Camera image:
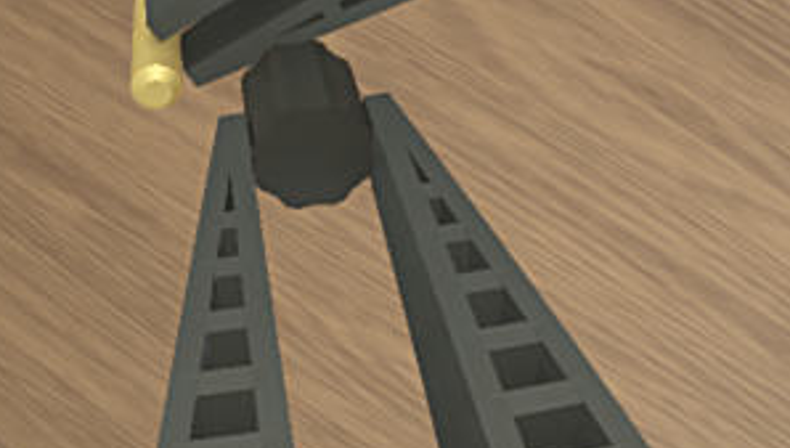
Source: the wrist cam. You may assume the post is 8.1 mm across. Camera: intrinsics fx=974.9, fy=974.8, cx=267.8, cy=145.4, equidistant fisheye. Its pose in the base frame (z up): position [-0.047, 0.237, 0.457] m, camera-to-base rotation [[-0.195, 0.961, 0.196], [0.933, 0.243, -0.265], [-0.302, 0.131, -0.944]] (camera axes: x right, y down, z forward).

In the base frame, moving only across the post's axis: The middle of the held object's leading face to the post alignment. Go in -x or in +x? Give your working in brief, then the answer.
Move right ≈ -21.7 mm, along [-0.30, 0.89, -0.35]
Move away from the camera ≈ -2.0 mm, along [0.88, 0.12, -0.46]
x: -21.7 × -0.3 + -2.0 × 0.88 = 4.8 mm
Answer: +x
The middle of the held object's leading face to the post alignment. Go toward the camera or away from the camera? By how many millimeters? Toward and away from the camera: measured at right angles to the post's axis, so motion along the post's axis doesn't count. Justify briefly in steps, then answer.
Leading end at (297, 88), post at (156, 93)
Gap along the axis ≈ 0.4 mm
Pushed straight on, it lands at (296, 87)
Its miss has a component of 11.0 px away from the camera
Scale that way ≈ 5.51 px/mm
Offset = 11.0 / 5.51 = 2.0 mm
Answer: Toward, 2.0 mm
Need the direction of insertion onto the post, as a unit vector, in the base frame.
[-0.36, -0.45, -0.82]
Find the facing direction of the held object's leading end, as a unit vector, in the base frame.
[-0.36, -0.45, -0.82]
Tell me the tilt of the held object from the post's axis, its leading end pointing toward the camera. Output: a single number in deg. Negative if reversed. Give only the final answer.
0
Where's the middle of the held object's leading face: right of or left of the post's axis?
Right
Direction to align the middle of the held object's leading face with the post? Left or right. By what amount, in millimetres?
Left, 21.7 mm
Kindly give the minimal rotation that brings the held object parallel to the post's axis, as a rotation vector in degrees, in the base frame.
[0, 0, 0]
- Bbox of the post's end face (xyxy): [141, 80, 172, 106]
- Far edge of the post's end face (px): (158, 106)
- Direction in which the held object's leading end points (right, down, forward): [-0.10, -0.57, 0.82]
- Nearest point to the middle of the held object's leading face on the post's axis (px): (156, 94)
